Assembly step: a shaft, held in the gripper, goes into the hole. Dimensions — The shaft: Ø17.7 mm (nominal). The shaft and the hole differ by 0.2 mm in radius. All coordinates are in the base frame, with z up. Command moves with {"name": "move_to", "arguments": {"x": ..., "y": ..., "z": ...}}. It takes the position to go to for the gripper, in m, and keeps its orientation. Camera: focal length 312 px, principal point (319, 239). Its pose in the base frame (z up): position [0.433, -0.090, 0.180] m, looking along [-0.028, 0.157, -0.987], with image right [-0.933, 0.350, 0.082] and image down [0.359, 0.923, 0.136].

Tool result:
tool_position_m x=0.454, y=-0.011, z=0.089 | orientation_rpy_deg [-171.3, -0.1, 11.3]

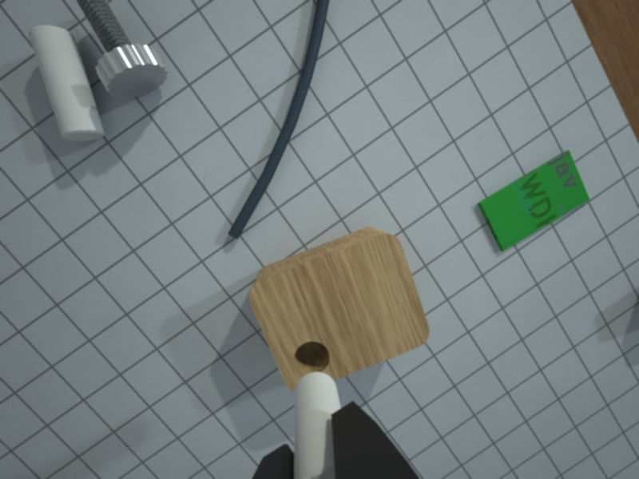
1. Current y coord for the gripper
-0.011
